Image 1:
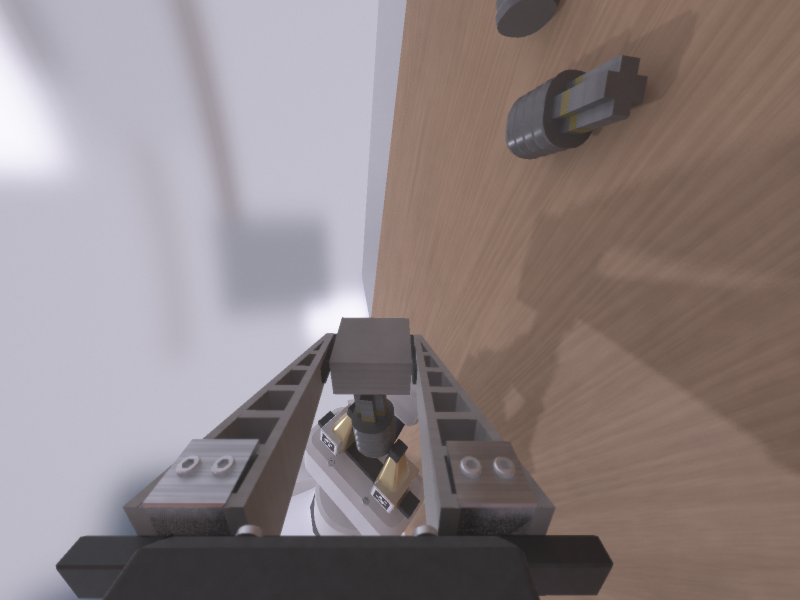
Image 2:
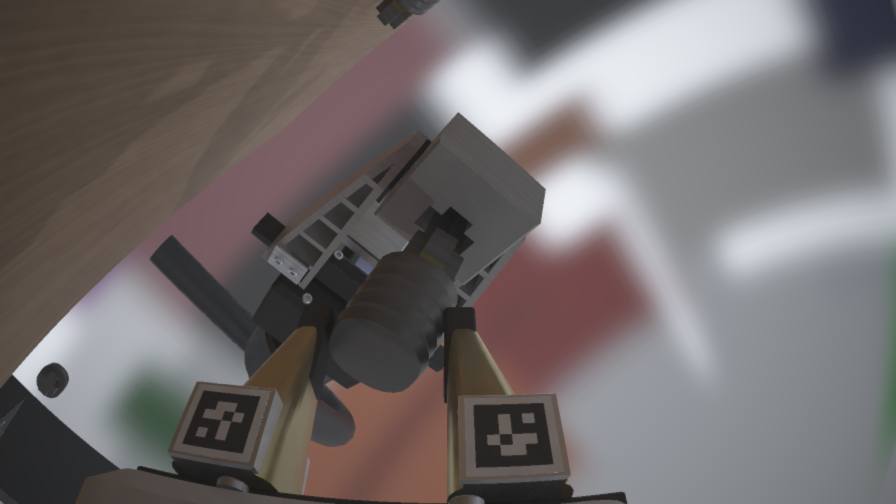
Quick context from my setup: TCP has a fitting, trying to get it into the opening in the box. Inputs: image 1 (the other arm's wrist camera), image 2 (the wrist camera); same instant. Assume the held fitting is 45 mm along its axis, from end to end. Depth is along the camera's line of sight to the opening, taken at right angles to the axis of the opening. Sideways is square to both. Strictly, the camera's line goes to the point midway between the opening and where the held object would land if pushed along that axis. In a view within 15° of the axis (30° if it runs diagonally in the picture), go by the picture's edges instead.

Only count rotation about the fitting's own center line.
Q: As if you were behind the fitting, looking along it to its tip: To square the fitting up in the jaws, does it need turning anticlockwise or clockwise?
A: anticlockwise
